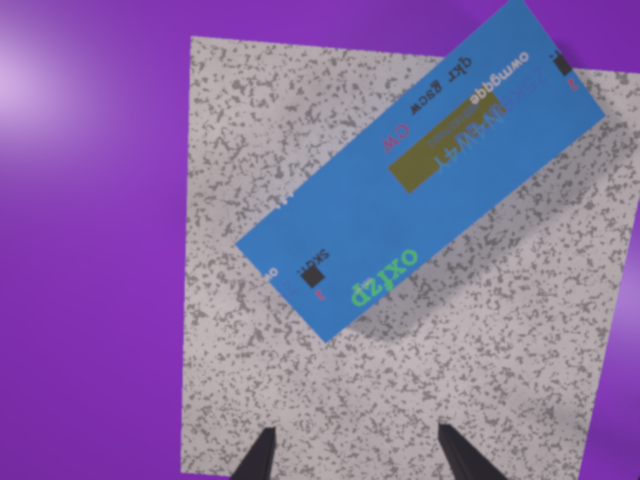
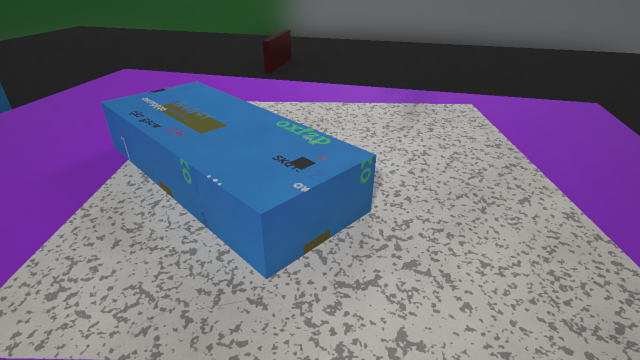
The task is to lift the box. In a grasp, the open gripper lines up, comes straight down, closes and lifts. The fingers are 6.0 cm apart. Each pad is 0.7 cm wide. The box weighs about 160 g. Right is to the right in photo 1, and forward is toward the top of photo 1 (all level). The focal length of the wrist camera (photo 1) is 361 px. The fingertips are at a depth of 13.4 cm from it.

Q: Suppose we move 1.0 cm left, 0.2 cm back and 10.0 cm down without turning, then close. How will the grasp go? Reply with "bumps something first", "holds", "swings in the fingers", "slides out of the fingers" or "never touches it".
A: slides out of the fingers

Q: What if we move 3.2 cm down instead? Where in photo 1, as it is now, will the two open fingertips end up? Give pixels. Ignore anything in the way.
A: [285, 386] and [415, 383]

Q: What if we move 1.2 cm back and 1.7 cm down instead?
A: [282, 431] and [423, 428]

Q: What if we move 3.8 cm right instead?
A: [378, 434] and [540, 431]
